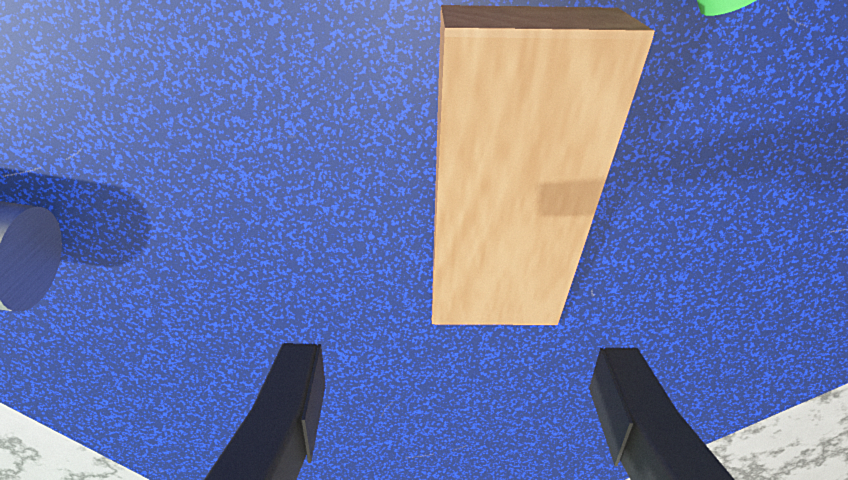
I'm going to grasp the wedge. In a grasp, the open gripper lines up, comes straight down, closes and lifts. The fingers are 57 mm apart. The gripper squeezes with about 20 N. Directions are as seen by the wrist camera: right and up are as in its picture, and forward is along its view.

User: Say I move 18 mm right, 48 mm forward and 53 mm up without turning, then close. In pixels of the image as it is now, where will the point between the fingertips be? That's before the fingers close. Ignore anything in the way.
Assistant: [510, 152]

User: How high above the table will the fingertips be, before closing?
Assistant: 8 mm

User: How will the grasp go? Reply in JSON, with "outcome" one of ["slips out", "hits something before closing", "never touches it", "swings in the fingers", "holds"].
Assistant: {"outcome": "holds"}

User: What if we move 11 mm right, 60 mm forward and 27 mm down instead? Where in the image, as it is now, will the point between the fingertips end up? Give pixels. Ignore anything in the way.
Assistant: [482, 406]

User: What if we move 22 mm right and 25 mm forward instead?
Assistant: [539, 342]

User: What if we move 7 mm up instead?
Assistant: [459, 332]

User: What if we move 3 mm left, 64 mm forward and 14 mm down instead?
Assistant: [438, 364]
